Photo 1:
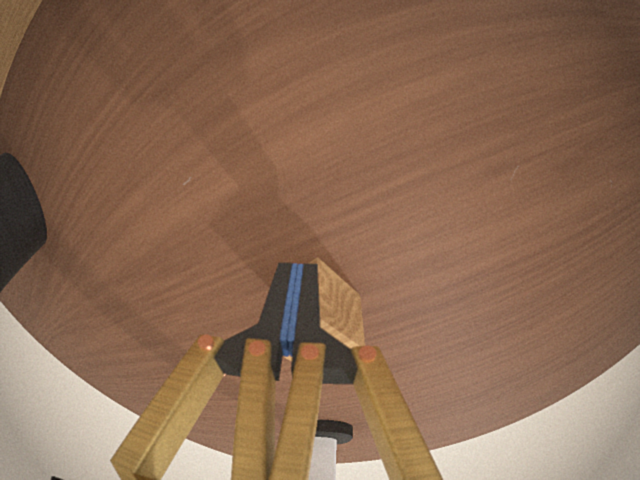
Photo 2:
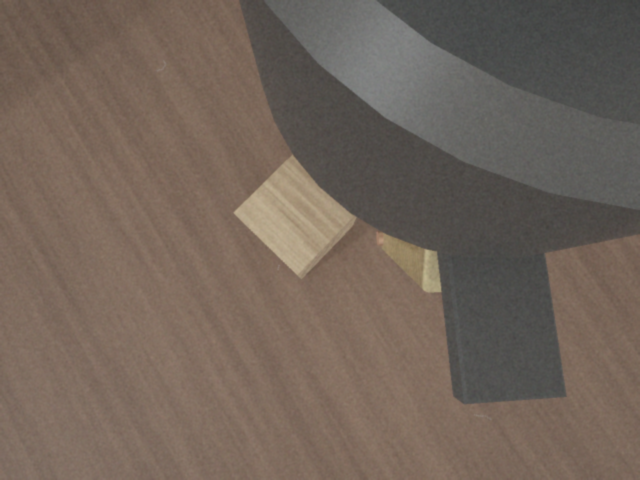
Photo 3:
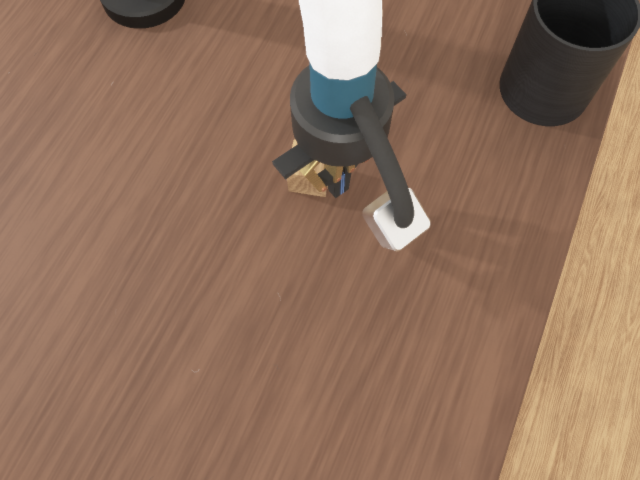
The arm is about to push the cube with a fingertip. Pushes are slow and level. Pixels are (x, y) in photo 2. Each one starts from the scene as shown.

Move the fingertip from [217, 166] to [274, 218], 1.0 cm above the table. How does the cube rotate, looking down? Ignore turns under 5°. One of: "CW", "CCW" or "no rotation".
CCW

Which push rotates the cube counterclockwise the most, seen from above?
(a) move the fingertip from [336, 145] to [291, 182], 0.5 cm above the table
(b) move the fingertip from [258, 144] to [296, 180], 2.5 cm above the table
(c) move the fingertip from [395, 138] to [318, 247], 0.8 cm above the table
(a)

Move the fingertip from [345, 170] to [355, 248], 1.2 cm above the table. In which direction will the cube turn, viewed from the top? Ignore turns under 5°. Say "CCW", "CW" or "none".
CW

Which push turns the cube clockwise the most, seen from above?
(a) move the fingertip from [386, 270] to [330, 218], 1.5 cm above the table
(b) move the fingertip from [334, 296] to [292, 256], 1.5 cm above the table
(b)

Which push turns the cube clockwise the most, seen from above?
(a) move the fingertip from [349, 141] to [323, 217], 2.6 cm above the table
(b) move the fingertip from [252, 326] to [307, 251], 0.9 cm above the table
(a)
